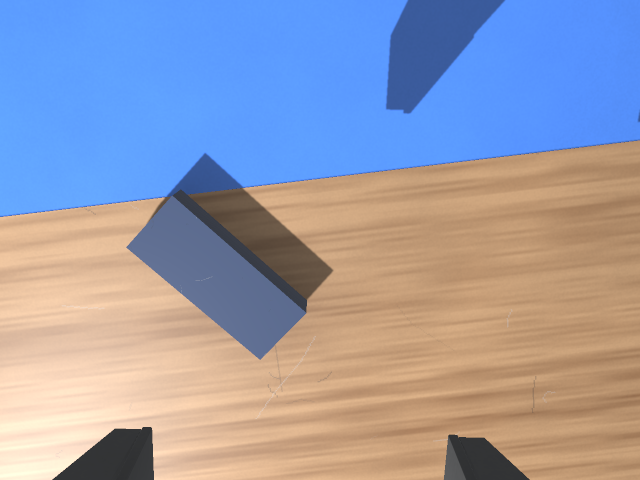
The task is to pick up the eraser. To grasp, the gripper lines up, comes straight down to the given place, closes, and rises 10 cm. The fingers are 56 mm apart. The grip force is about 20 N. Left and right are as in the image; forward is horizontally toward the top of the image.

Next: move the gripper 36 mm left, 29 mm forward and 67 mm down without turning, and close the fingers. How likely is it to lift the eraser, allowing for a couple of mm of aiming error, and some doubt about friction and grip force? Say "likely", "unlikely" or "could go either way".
likely

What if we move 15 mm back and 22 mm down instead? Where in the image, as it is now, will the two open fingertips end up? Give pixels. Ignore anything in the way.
(182, 462) and (420, 468)
